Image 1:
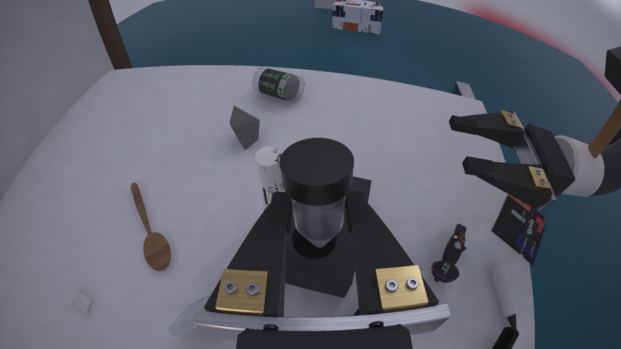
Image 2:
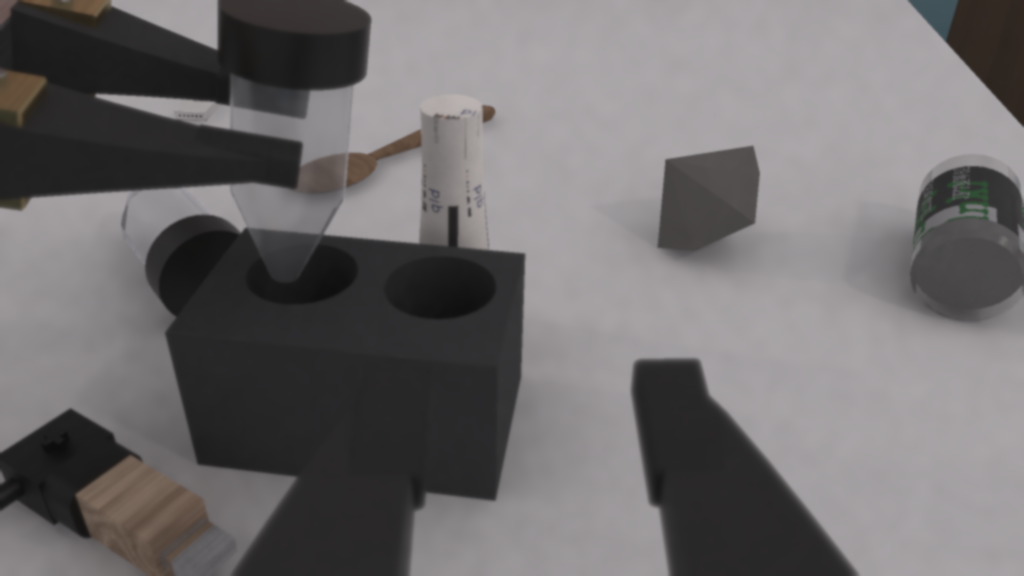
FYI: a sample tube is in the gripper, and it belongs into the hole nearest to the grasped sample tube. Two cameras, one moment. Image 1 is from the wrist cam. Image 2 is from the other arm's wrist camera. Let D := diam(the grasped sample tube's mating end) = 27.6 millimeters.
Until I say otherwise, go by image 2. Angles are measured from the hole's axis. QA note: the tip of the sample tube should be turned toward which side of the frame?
Right

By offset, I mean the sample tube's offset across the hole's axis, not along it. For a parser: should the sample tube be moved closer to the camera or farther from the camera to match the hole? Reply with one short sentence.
It should be moved farther from the camera.

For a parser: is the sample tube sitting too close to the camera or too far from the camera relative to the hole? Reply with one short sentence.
It is too close to the camera.

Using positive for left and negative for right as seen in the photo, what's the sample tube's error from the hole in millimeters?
+4.6 mm

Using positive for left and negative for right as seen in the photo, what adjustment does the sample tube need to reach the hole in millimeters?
-4.6 mm
